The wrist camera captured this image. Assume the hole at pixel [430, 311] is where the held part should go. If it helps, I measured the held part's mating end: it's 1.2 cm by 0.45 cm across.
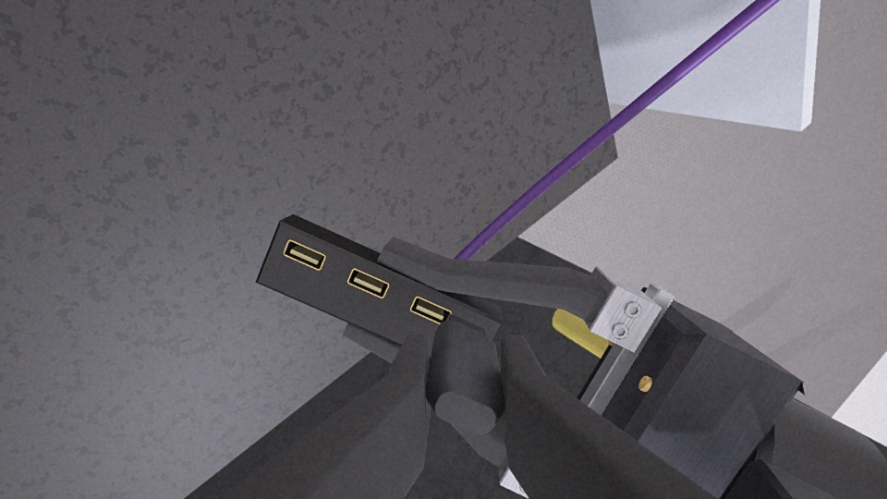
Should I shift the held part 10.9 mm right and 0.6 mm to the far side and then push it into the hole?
Not yet. That move goes the wrong way. Move the held part 10.9 mm left and 0.6 mm to the far side. Then push it straight in.

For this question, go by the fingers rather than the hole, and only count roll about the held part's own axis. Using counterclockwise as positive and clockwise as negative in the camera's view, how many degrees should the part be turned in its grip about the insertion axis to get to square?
+25°

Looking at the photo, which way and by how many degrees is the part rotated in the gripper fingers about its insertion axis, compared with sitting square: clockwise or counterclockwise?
clockwise, 25°
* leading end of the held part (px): (464,327)
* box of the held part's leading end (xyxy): [443, 313, 485, 341]
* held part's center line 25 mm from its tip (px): (464,360)
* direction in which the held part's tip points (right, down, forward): [0.04, -0.20, 0.98]
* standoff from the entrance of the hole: 15.9 mm
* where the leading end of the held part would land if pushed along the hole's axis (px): (463,310)
